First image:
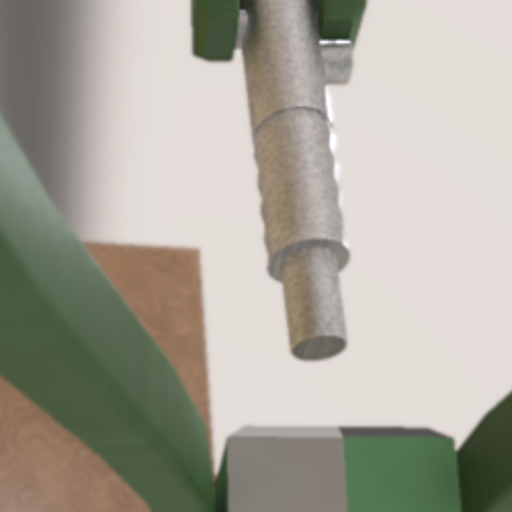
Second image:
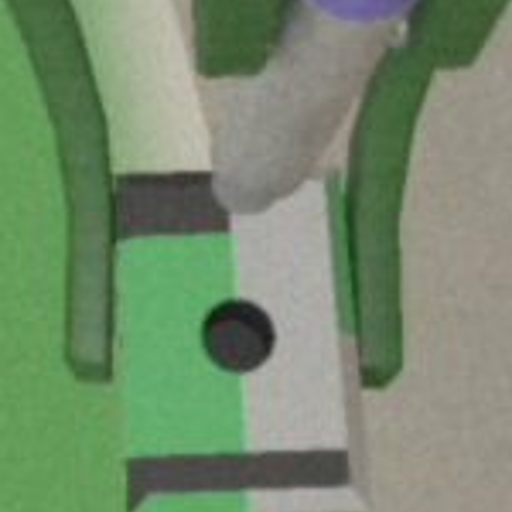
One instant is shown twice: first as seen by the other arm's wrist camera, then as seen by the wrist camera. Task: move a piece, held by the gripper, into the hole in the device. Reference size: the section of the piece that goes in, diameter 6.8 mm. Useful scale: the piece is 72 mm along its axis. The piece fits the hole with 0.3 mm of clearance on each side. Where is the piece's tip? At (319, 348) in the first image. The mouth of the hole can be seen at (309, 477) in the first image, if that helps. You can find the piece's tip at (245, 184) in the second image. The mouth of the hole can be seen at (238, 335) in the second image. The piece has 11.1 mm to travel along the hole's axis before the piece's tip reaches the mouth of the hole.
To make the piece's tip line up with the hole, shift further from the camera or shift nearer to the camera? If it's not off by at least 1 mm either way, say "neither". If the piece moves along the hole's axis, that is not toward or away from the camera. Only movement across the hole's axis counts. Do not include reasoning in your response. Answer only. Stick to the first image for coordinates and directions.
Further
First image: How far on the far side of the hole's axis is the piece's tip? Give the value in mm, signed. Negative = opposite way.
-13.1
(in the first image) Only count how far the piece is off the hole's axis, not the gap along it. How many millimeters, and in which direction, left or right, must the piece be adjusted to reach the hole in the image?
1.9 mm, left
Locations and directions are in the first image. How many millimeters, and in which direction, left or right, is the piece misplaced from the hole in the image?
1.9 mm, right
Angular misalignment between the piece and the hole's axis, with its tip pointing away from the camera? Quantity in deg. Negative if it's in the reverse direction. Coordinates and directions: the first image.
1
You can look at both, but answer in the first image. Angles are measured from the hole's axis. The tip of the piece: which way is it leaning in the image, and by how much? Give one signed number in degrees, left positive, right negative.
-4°
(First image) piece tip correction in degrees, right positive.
-4
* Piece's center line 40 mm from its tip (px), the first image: (282, 62)
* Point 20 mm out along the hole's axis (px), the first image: (303, 335)
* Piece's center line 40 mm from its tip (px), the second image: (315, 41)
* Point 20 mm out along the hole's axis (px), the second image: (252, 295)
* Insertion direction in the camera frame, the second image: [0.02, 0.37, 0.93]
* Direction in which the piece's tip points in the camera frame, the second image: [-0.05, 0.38, 0.92]
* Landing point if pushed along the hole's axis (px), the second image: (238, 212)
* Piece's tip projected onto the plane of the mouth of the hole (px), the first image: (323, 437)
